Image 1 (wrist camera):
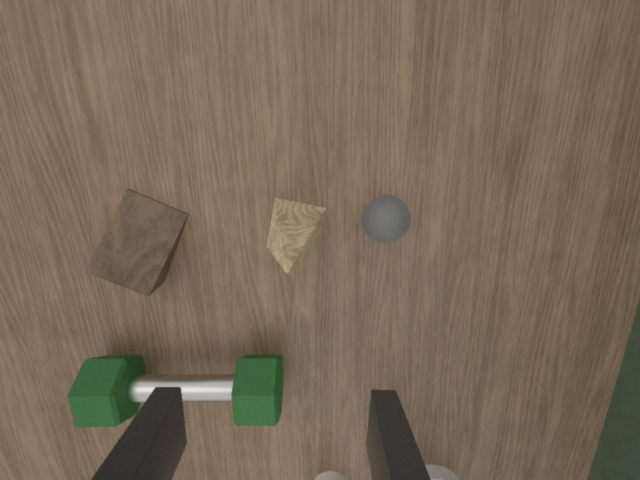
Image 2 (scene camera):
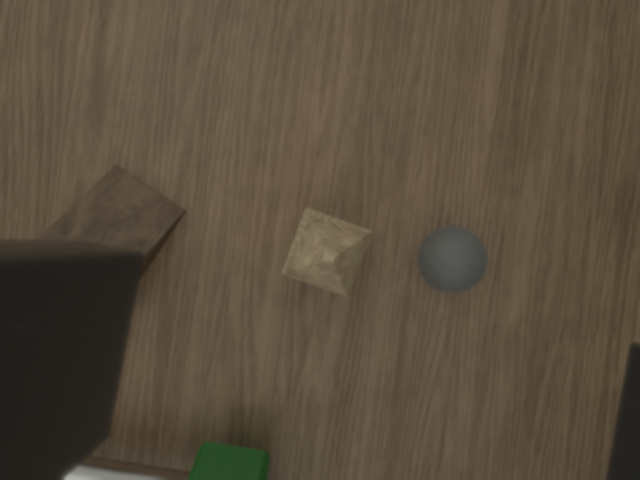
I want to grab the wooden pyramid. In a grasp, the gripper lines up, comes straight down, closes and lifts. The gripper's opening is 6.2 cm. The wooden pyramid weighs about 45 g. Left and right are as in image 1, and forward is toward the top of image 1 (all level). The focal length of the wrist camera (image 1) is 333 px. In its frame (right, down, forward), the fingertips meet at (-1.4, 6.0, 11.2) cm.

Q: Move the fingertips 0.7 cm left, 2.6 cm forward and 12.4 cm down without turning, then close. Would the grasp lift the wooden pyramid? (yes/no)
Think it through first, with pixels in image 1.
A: Open fingertips: (237, 235) and (330, 238)
Their height above the table: 7.7 cm
Way in: clear.
The fingers overlap it by 2.0 cm from their tips.
Width at the pads: 1.3 cm
Once gripped, the pads press on it about 15° from head-on.
Weight: about 45 g
Center of mass: (294, 236), 0.4 cm horizontally from the middle of where it's gripped
The pads can hold that.
Answer: yes
